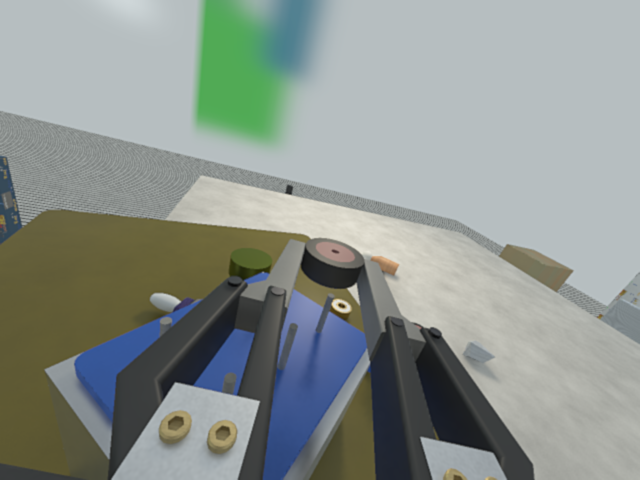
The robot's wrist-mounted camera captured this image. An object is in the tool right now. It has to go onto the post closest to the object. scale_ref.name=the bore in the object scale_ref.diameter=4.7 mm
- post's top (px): [331, 295]
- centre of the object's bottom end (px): [328, 272]
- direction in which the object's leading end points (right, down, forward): [-0.27, 0.87, 0.41]
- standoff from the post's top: 20 mm
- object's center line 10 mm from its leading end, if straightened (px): [333, 257]
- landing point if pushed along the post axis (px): [319, 300]

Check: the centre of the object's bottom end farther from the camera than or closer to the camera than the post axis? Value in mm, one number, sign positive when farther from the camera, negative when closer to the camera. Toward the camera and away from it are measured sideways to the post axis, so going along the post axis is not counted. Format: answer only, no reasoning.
-9
